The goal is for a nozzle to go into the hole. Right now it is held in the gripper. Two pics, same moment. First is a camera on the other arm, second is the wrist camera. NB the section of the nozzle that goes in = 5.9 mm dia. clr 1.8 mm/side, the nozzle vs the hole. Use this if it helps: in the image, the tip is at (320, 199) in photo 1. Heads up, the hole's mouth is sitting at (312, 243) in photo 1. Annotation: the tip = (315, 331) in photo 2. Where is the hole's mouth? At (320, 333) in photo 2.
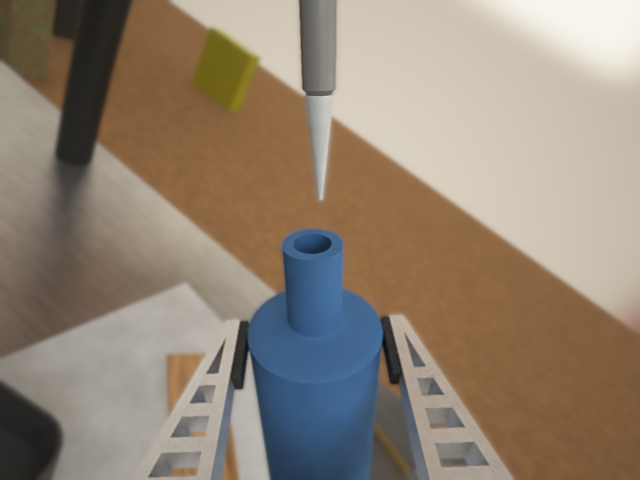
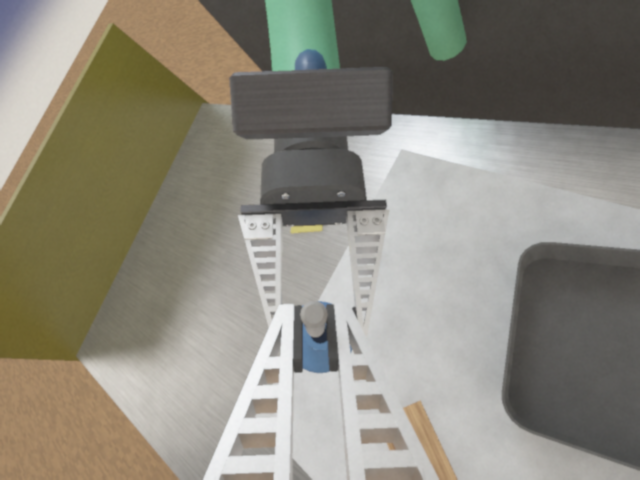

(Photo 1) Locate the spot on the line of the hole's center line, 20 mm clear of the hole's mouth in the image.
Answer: (310, 164)
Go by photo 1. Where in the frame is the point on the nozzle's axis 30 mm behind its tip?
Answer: (318, 52)
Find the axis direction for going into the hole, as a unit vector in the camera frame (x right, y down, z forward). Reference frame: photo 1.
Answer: [0.02, 0.88, 0.48]
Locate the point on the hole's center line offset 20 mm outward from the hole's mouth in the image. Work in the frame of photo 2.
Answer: (320, 330)
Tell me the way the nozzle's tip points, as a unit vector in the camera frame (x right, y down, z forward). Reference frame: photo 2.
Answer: [0.01, 0.33, 0.94]
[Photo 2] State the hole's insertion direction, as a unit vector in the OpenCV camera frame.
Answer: [0.00, 0.33, 0.94]
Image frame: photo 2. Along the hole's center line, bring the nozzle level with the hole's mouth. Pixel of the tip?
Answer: (315, 333)
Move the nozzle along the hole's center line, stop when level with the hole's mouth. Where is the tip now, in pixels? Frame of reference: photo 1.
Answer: (321, 243)
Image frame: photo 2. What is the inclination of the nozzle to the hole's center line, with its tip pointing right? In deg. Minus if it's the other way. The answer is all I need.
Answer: 0
